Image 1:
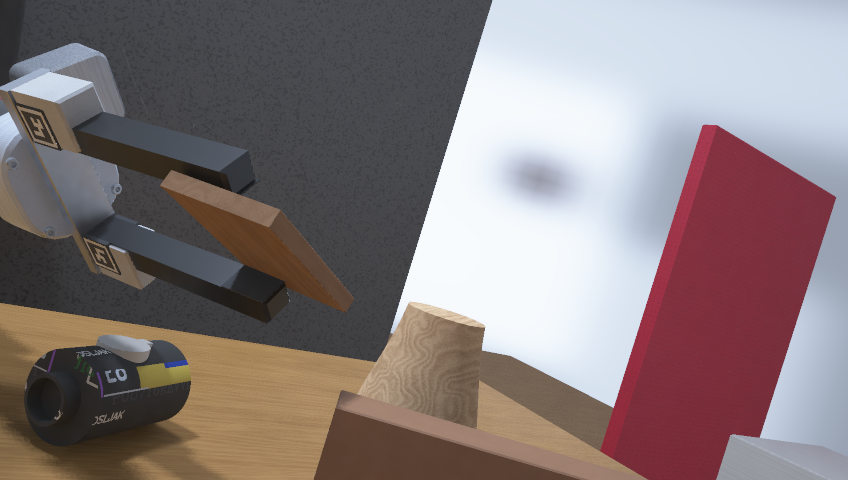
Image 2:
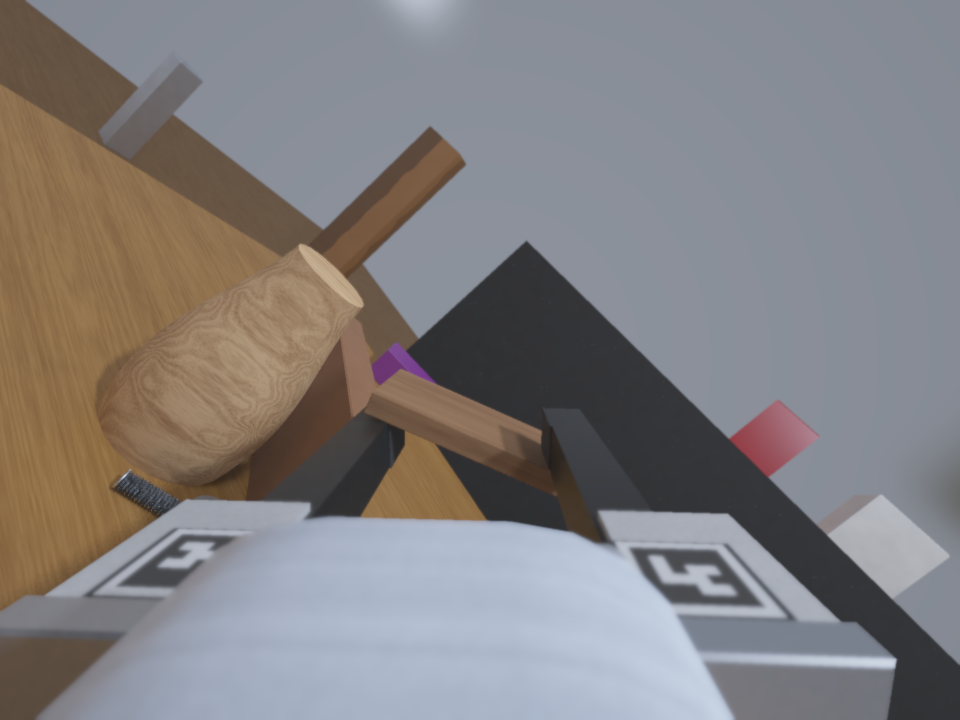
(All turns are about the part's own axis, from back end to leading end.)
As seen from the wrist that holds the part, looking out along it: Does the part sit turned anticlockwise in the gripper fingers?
no
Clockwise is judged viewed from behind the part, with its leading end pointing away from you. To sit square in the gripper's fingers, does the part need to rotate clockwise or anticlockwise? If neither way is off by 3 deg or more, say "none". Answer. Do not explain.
anticlockwise
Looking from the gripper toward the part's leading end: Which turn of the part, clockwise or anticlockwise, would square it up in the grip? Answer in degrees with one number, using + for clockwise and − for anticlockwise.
-23
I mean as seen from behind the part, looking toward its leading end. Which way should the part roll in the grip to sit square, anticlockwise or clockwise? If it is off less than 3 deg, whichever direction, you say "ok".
anticlockwise
